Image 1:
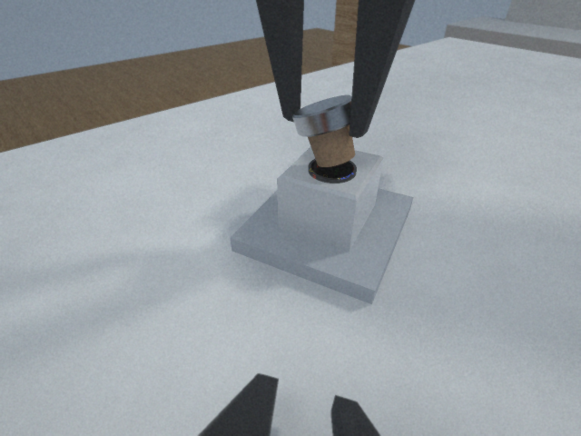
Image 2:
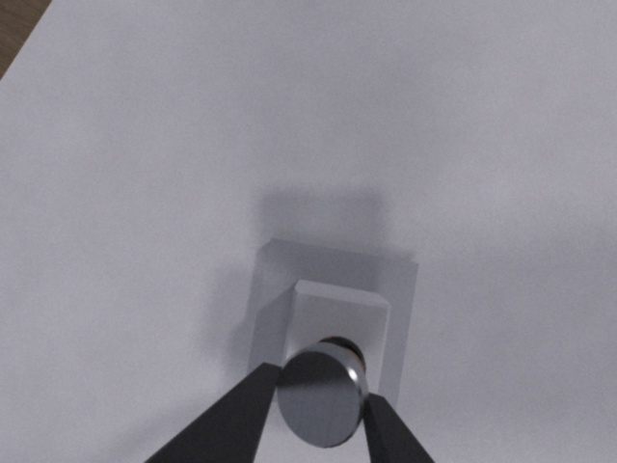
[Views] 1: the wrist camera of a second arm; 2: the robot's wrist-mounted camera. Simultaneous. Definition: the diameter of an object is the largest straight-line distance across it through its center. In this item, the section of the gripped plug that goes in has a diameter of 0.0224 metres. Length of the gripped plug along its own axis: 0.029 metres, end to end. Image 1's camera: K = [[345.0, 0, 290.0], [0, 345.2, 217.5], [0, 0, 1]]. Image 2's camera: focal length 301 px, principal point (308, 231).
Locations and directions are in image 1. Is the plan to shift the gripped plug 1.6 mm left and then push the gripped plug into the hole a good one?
Not yet. Swing the gripped plug's back end 19° right and 9° towards the camera, pivoting on its leading end. Then make that move, and guide it straight in.
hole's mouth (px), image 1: (332, 167)
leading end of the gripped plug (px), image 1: (336, 159)
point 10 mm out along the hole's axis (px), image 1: (333, 150)
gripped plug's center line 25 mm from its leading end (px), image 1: (323, 112)
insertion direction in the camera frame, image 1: [0.00, 0.79, 0.62]
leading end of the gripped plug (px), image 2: (340, 372)
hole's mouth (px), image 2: (336, 368)
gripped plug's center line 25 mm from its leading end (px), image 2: (320, 393)
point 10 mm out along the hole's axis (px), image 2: (337, 377)
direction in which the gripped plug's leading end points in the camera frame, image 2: [0.38, 0.14, 0.91]
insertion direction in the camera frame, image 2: [0.03, 0.05, 1.00]
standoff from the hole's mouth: 5.0 mm
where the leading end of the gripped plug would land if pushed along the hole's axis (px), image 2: (339, 367)
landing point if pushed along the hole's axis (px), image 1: (335, 167)
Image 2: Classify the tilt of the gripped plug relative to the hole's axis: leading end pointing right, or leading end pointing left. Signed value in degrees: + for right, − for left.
19
